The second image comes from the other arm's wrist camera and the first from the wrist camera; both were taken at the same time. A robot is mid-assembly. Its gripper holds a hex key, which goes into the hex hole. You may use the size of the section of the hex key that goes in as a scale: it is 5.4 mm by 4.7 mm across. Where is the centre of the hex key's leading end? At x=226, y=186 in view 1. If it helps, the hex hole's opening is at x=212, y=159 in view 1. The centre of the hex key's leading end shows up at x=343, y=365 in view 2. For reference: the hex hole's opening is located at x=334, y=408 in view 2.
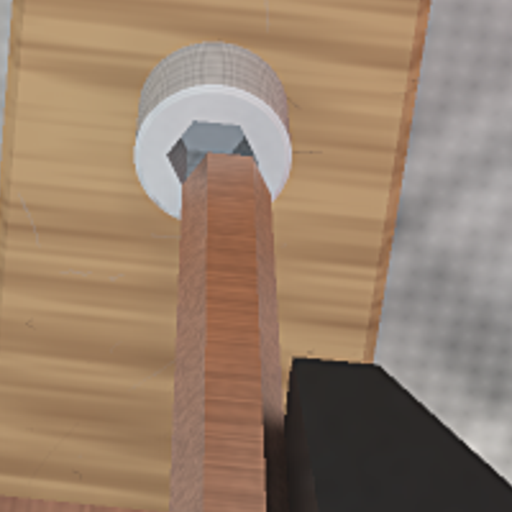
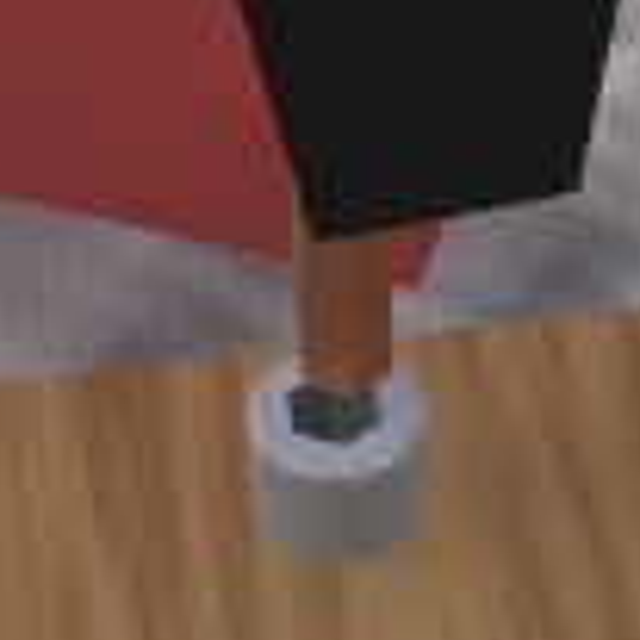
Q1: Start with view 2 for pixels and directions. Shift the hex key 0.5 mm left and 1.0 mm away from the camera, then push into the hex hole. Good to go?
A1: Not yet. That move goes the wrong way. Move the hex key 0.5 mm left and 1.0 mm toward the camera. Then push it straight in.

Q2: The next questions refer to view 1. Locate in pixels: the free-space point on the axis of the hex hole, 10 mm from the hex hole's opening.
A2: x=212, y=233

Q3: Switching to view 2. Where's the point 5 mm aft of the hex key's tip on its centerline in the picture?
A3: x=342, y=300

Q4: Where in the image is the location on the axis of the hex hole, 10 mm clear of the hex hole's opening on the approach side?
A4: x=331, y=276

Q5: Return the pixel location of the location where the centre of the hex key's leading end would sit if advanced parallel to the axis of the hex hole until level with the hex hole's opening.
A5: x=344, y=394

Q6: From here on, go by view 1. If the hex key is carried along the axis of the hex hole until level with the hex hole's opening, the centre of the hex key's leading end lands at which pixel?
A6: x=226, y=170
